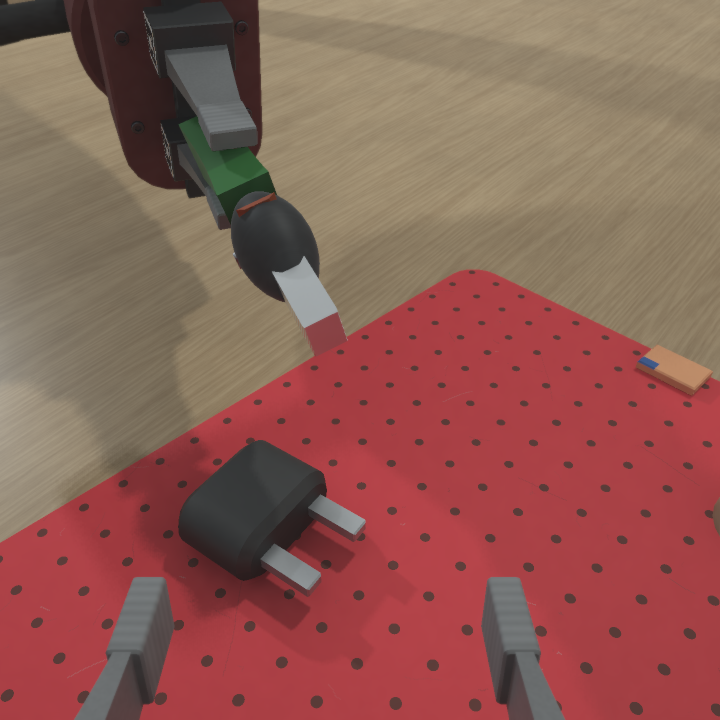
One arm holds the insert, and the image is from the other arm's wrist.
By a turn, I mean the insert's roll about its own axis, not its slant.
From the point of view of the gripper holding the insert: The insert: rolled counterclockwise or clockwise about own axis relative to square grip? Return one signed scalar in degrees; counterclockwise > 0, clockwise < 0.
-16.7

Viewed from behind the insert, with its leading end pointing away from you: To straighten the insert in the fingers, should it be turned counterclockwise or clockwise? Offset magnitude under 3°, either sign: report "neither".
counterclockwise

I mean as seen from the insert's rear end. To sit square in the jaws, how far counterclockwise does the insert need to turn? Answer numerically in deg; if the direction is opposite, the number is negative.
16.7

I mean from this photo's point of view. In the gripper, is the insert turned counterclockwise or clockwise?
counterclockwise
